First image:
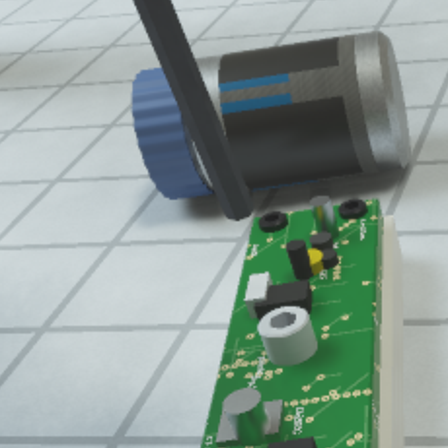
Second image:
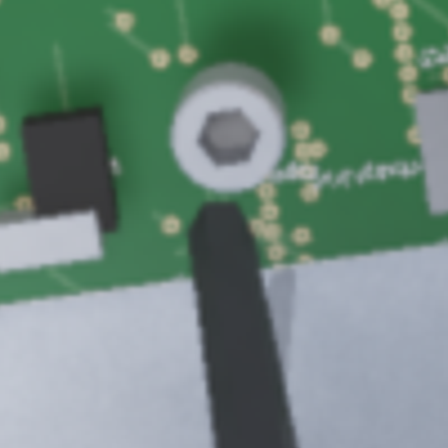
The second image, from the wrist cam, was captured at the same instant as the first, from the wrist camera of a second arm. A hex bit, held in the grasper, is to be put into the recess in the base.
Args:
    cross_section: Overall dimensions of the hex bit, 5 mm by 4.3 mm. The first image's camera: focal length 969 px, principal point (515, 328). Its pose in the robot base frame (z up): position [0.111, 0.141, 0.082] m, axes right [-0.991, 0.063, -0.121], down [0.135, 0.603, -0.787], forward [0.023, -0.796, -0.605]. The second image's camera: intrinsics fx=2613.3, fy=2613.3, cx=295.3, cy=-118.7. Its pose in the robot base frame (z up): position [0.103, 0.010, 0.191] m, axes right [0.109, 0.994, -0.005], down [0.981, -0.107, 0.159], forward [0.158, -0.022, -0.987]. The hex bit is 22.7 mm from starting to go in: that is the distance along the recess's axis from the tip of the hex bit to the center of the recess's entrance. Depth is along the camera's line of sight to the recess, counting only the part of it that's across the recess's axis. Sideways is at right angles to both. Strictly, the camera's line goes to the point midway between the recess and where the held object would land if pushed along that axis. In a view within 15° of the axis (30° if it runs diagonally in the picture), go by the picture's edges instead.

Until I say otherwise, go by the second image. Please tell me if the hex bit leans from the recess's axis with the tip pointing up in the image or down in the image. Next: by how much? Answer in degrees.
up, 1°

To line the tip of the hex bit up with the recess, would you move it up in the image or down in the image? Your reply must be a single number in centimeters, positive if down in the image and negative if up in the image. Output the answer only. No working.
-0.10

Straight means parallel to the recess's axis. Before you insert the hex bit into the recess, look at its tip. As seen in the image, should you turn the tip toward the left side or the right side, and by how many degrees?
The right side, 5 degrees

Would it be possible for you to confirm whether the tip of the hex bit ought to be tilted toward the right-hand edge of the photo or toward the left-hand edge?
It ought to be tilted toward the right-hand edge.

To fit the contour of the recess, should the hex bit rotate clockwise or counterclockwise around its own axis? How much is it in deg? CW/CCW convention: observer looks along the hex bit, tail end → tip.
counterclockwise, 8°

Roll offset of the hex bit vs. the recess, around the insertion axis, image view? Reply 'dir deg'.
cw 8
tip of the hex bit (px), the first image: (240, 213)
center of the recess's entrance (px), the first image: (282, 320)
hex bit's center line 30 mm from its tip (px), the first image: (172, 48)
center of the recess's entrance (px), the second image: (228, 137)
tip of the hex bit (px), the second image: (219, 229)
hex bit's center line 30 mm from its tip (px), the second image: (244, 377)
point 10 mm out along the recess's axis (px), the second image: (224, 170)
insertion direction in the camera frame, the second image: [0.00, -0.16, 0.99]
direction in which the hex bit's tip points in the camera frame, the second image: [-0.08, -0.18, 0.98]
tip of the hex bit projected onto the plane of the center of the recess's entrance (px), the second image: (228, 149)
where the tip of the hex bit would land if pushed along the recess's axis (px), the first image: (277, 320)

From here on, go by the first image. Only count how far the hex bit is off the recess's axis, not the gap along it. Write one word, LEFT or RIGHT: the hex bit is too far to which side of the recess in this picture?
LEFT

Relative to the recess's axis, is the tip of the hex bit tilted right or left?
right

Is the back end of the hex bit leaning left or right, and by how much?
Left, 3°
